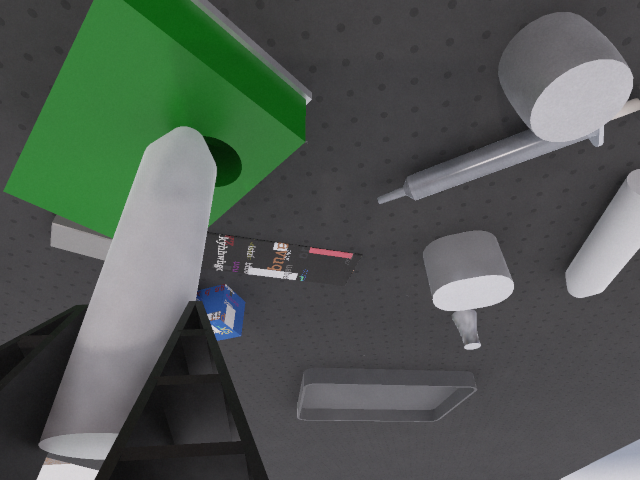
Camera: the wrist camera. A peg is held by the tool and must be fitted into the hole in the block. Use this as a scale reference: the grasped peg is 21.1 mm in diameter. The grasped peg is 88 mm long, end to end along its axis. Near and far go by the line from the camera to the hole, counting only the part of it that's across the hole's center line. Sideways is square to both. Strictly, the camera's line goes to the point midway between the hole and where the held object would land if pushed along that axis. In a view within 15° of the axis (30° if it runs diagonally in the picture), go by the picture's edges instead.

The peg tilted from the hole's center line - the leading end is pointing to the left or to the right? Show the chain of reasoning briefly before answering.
Leading end at x=187, y=140
50 mm back along its center line: x=154, y=269
If it were straight, that would be at x=145, y=269
The difference has a component of 8.7 px to the right
At about 4.51 px/mm, that's 8.7 / 4.51 = 1.9 mm
Its back end leans asin(1.9 / 50) = 2° that way, so its leading end points to the left
Final answer: left
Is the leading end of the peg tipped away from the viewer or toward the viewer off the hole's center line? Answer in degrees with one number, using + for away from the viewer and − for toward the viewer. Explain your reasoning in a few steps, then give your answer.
Leading end at x=187, y=140
50 mm back along its center line: x=154, y=269
If it were straight, that would be at x=145, y=269
The difference has a component of 2.2 px toward the viewer
At about 2.23 px/mm, that's 2.2 / 2.23 = 1.0 mm
Its back end leans asin(1.0 / 50) = 1° that way, so its leading end points away from the viewer
Final answer: 1
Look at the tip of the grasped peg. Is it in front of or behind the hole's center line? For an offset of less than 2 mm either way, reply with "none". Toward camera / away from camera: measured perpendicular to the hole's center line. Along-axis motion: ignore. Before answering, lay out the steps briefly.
Leading end at x=187, y=140, hole at x=209, y=163
Gap along the axis ≈ 0.4 mm
Pushed straight in, it lands at x=187, y=140
Its miss has a component of 15.0 px toward the viewer
Scale that way ≈ 2.3 px/mm
Offset = 15.0 / 2.3 = 6.5 mm
Final answer: in front
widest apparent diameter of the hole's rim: 68 px
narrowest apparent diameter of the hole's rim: 48 px
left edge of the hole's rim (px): x=175, y=152
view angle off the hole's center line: 42°
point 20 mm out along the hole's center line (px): x=198, y=205
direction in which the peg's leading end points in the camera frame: [-0.06, -0.77, 0.63]
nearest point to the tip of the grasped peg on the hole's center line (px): x=208, y=163
